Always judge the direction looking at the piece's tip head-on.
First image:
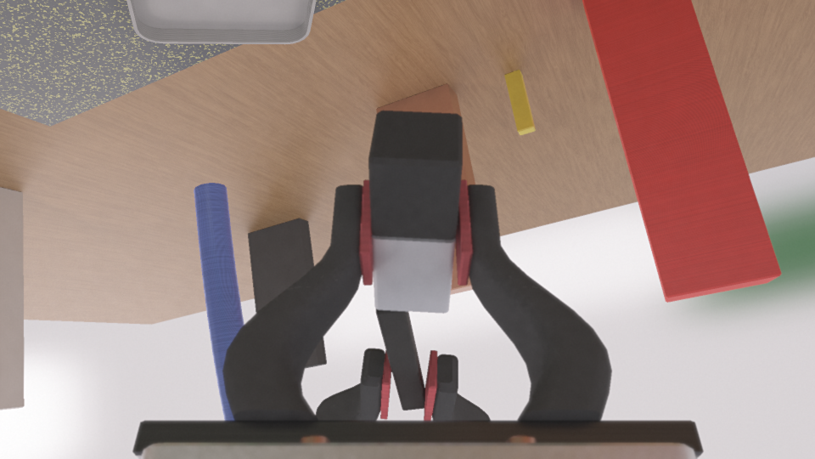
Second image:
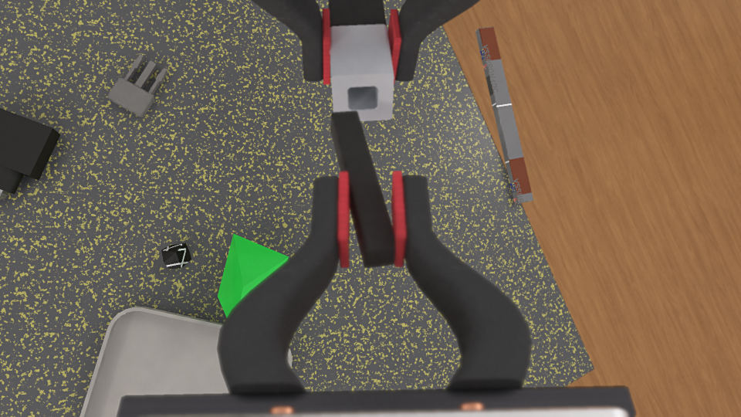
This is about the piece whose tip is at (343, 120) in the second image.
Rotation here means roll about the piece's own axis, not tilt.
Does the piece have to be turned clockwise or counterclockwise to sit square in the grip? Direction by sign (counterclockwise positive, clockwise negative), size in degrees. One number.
-6
